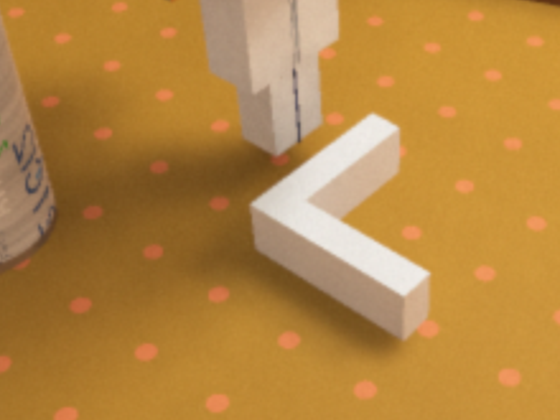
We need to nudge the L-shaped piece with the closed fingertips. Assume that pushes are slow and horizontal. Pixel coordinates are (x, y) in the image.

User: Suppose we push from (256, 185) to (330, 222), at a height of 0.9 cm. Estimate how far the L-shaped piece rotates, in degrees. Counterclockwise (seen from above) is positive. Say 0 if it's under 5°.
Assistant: 0
